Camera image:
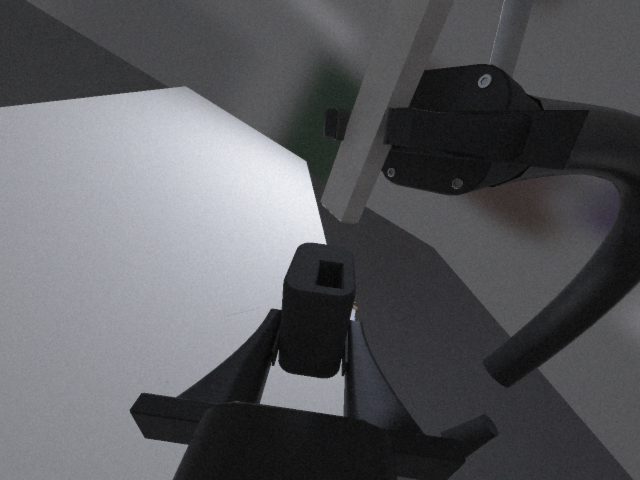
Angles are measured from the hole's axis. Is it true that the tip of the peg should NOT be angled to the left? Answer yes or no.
yes
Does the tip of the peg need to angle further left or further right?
Further right
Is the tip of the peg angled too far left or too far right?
Too far left
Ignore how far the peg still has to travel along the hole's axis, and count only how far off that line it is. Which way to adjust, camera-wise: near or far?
Near.
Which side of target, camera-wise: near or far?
Far.
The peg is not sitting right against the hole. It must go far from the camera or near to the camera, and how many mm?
Near to the camera, by 4.0 mm.
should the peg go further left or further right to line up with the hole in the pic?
further right
